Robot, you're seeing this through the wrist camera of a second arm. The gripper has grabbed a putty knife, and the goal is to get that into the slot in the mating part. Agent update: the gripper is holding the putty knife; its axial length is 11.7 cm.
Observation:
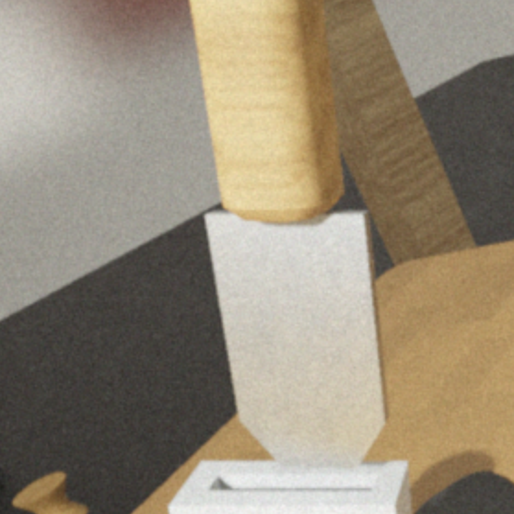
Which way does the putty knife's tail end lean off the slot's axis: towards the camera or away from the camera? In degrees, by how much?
Away, 2.4 deg
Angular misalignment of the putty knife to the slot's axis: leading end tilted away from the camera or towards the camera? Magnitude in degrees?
Towards, 2.4 deg
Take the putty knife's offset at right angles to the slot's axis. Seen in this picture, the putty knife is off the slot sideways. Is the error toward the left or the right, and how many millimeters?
Toward the right, 4.2 mm
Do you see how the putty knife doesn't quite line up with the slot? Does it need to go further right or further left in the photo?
It needs to go further left.
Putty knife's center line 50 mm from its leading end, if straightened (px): (283, 133)
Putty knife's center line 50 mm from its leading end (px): (276, 131)
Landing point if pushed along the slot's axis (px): (322, 480)
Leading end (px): (321, 465)
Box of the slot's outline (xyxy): [207, 474, 377, 491]
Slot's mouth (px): (294, 482)
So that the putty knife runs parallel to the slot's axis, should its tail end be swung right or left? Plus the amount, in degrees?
Right, 1.0 deg
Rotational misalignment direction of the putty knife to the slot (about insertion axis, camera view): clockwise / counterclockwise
clockwise
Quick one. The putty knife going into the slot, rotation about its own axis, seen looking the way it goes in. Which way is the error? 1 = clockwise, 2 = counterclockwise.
1
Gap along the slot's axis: 0.0026 m
